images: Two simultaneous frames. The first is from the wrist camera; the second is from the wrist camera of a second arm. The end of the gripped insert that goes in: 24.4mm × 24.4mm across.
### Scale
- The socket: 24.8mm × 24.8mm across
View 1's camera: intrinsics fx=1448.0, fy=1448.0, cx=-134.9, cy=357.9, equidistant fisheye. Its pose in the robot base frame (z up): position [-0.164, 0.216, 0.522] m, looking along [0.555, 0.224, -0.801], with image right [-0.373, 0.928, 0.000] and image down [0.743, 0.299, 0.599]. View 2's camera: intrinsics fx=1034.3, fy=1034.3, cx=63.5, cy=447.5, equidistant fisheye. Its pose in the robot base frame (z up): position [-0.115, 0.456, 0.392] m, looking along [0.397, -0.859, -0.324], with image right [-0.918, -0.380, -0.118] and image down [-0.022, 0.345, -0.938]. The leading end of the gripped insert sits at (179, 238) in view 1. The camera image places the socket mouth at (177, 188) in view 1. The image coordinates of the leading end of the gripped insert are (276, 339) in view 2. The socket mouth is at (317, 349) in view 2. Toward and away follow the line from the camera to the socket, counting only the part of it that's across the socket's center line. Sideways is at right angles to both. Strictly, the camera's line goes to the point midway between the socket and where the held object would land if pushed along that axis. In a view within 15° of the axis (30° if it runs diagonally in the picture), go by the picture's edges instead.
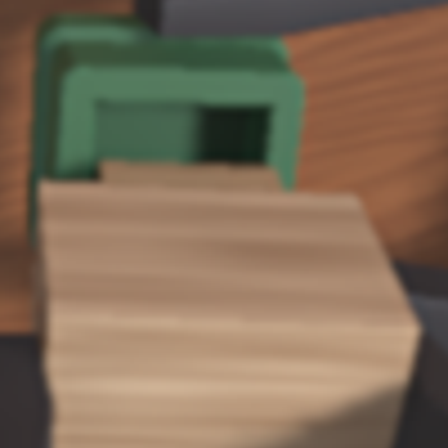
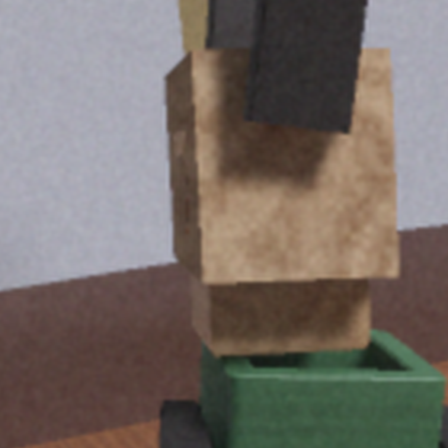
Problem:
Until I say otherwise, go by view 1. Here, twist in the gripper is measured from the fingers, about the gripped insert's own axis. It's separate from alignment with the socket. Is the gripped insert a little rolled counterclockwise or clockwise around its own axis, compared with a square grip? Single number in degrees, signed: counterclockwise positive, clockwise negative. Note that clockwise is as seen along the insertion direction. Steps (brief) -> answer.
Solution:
Across its leading end, its midline runs from (98, 235) to (258, 242)
Square in the fingers, that would run from (98, 235) to (258, 242)
So it's rolled about 0°
So: 0
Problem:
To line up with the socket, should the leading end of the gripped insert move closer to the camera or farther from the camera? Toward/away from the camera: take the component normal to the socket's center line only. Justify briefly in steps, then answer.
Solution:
View 1: leading end at (179, 238), socket at (177, 188)
View 2: leading end at (276, 339), socket at (317, 349)
Let g be the gap along the axis, d the offset away from view 1's camera, and s the offset to the right in view 1
s ≈ -2.7 mm
In view 1 it looks 6.6 mm out along the axis: 0.43 g + 0.9 d + 0.01 s = 6.6
In view 2 it looks 1.1 mm out along the axis: 0.98 g - 0.15 d - 0.16 s = 1.1
Solving: g = 1.7 mm, d = 6.6 mm
So: Closer
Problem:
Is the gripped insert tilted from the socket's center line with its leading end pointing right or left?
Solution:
Right
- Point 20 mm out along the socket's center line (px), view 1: (205, 249)
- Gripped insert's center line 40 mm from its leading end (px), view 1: (217, 402)
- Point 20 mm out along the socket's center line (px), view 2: (324, 227)
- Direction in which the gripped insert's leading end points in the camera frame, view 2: [0.06, 0.96, 0.26]
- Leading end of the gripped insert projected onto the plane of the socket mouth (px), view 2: (275, 349)
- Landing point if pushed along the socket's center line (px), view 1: (176, 233)
